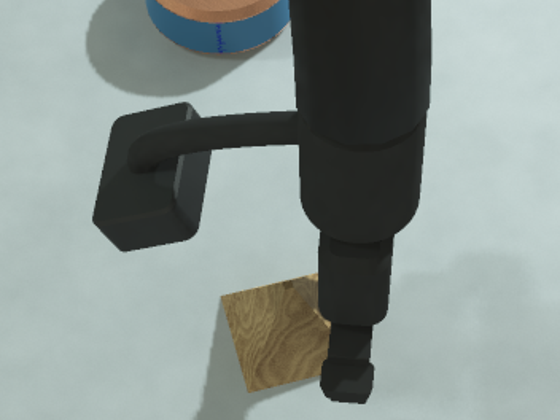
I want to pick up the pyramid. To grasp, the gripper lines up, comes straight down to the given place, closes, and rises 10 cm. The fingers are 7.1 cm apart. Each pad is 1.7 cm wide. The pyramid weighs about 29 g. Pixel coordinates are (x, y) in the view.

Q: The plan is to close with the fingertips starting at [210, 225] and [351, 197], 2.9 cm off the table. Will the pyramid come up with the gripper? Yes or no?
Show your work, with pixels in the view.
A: Way in: clear.
Between the pads: nothing. They close 3.1 cm to the side of it.
Answer: No
